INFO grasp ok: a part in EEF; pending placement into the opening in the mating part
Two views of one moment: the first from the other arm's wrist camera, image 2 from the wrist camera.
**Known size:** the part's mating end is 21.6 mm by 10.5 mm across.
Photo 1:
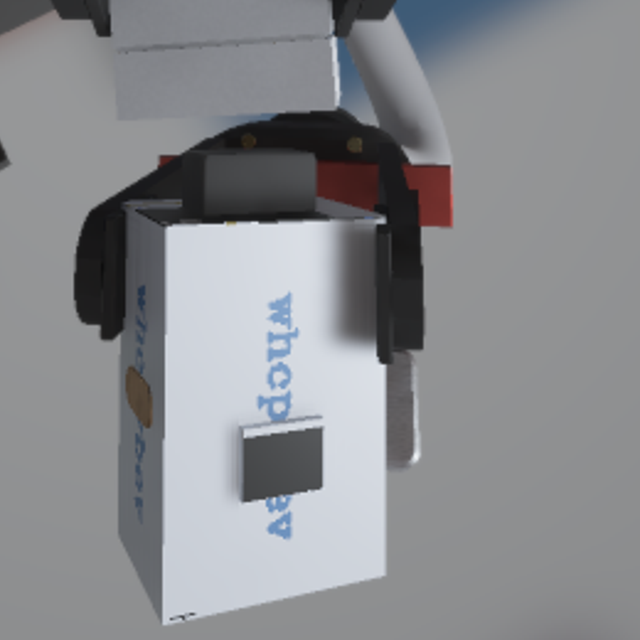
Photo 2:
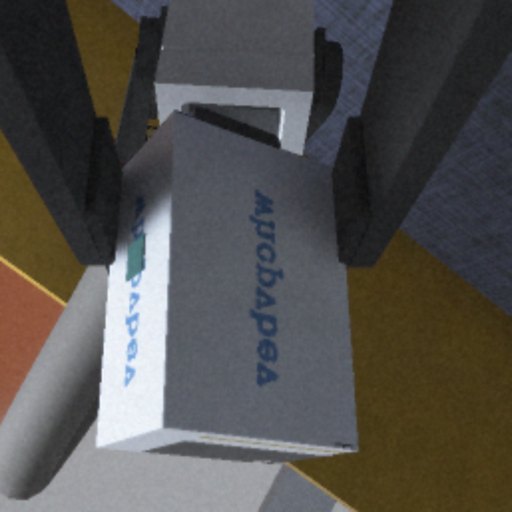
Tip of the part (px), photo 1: x=249, y=151
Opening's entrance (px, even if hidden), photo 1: x=235, y=106
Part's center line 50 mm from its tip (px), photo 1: x=246, y=454
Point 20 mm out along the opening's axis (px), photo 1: x=244, y=226
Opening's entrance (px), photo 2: x=232, y=123
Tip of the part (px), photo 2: x=226, y=132
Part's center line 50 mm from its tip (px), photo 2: x=225, y=360
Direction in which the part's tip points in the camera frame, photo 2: [0.02, -0.89, 0.45]
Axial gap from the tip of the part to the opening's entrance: 9 mm
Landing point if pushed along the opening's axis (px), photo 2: x=229, y=102
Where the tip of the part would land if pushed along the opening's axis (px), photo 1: x=245, y=101
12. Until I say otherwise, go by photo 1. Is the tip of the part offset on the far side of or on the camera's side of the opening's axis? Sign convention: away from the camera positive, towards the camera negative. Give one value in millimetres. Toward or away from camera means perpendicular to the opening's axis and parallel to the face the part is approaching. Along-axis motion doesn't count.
7
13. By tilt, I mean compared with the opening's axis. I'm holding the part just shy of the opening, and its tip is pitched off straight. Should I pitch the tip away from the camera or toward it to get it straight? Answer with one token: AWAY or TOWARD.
TOWARD
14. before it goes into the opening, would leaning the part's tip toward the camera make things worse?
no
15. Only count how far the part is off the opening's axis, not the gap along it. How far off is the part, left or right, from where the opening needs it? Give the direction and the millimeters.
2 mm right
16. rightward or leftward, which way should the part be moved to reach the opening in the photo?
leftward
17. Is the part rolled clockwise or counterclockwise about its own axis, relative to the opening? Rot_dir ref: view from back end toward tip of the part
Clockwise
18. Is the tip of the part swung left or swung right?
It's swung right.
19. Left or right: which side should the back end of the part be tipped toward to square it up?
Right
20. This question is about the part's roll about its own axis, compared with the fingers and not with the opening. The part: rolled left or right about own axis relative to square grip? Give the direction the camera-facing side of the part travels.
Right
